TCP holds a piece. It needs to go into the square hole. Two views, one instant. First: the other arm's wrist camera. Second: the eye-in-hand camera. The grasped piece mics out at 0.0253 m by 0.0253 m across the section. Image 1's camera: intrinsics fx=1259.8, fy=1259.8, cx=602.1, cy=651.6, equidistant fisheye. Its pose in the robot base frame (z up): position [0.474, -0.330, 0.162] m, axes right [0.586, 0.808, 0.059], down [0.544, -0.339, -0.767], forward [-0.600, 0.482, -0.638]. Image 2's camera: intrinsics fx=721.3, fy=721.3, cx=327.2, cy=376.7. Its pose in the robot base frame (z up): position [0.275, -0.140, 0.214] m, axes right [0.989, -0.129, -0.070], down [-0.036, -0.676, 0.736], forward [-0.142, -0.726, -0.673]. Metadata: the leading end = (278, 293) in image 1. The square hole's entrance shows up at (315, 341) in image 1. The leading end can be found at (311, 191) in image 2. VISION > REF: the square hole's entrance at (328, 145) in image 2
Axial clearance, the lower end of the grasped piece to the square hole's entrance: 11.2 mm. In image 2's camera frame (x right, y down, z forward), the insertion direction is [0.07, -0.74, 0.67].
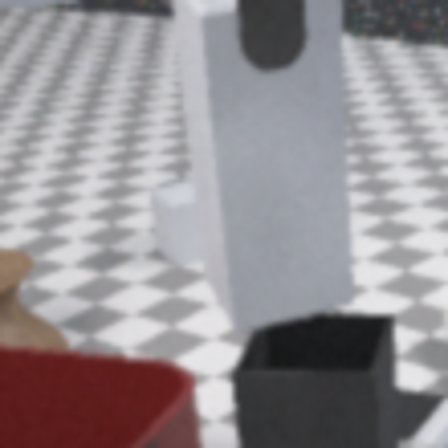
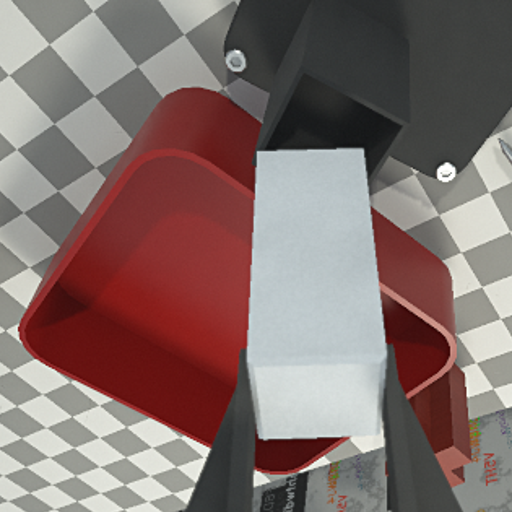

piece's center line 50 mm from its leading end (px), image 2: (316, 336)
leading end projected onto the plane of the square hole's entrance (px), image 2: (315, 167)
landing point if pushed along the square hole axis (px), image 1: (281, 341)
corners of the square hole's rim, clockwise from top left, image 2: (303, 72), (403, 126), (349, 207), (257, 162)
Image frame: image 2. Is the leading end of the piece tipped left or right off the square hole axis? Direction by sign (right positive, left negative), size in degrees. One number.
-6
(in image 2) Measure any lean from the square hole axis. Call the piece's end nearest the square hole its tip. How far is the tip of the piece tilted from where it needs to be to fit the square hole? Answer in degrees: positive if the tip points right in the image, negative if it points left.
-6°
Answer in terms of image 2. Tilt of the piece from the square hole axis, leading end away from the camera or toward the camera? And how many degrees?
toward, 2°
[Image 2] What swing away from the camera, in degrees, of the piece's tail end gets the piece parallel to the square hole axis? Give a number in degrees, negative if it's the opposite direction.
-2
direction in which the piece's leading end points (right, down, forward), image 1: [-0.06, 0.69, 0.72]
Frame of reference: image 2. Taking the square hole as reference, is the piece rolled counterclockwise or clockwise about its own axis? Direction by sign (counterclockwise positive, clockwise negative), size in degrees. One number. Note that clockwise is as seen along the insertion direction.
28
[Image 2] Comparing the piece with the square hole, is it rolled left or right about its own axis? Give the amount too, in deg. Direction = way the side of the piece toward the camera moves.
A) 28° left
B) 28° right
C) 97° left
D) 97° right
A
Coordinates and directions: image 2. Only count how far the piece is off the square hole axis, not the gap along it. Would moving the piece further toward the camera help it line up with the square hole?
Yes
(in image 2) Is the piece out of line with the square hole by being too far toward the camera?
No
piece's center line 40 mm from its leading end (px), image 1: (262, 116)
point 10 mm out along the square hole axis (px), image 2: (325, 166)
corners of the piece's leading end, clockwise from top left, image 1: (211, 282), (313, 257), (347, 305), (239, 333)
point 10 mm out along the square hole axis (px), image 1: (313, 298)
